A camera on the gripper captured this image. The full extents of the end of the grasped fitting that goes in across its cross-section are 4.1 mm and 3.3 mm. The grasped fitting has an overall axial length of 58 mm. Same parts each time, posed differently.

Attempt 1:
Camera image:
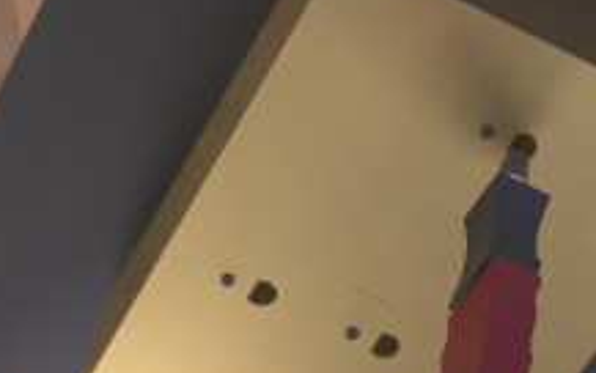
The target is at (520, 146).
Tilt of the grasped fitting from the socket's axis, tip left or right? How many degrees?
Right, 8°
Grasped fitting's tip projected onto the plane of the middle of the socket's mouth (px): (513, 149)

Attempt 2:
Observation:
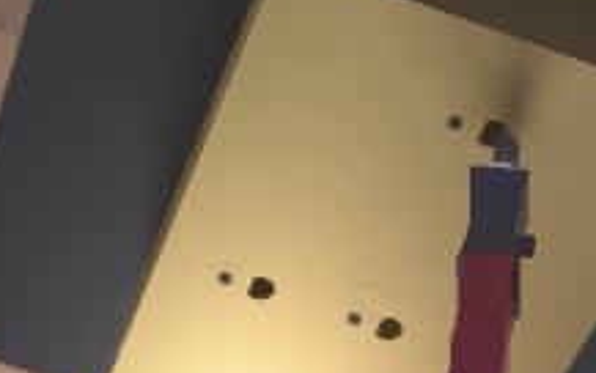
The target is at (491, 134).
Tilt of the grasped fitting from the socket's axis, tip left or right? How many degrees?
Right, 4°
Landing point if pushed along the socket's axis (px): (504, 138)

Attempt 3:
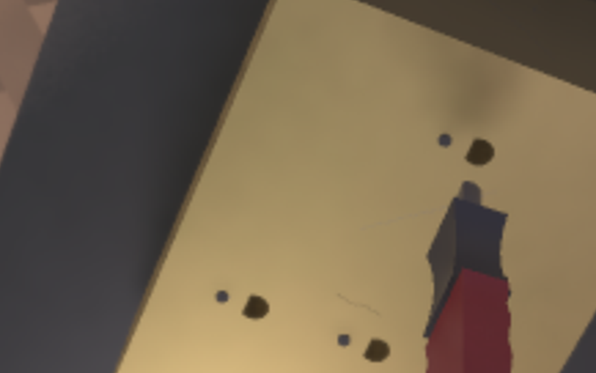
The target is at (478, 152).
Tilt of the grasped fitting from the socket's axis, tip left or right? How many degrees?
Left, 2°
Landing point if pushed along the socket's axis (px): (468, 150)

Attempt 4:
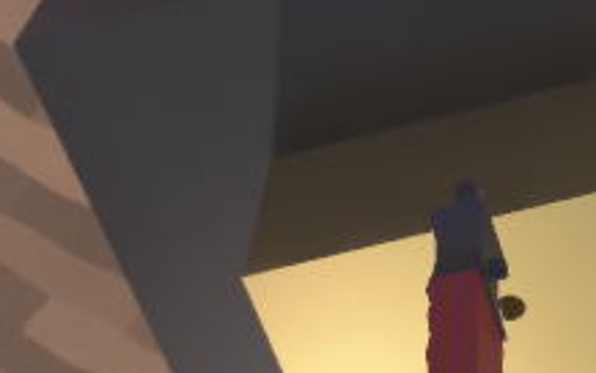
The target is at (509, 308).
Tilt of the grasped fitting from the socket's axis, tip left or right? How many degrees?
0°
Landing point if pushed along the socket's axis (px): (467, 186)

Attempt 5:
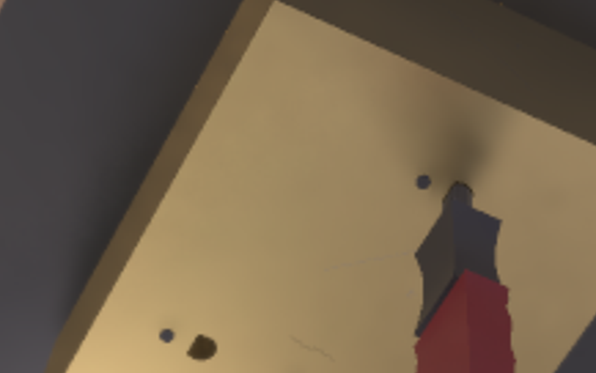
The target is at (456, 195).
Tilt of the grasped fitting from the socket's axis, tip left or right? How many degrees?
0°
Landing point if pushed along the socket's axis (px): (456, 195)

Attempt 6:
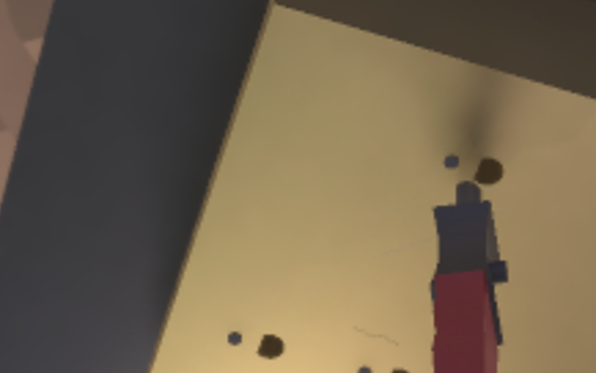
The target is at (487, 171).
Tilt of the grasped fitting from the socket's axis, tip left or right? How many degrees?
0°
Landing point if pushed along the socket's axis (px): (466, 180)

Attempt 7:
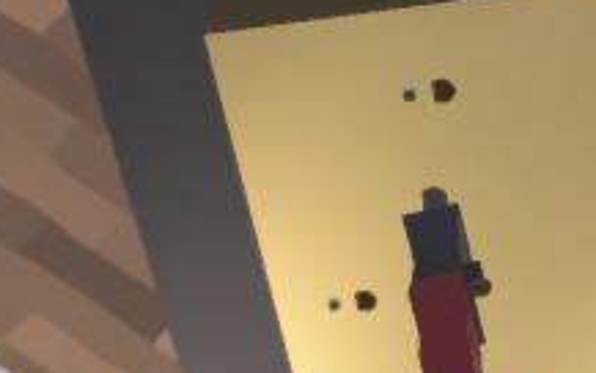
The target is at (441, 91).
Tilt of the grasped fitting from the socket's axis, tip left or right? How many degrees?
Left, 6°
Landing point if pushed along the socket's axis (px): (437, 75)

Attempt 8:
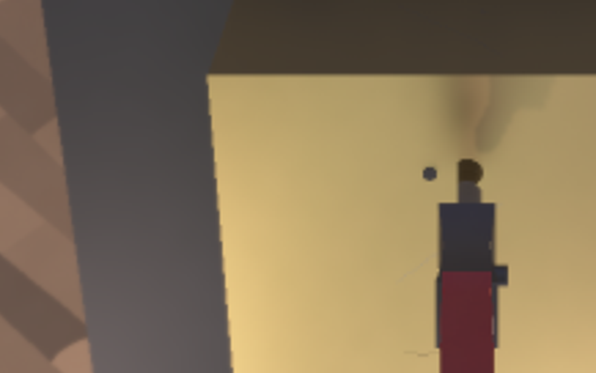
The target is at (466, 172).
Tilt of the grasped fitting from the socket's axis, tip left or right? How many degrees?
0°
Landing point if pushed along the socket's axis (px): (466, 172)
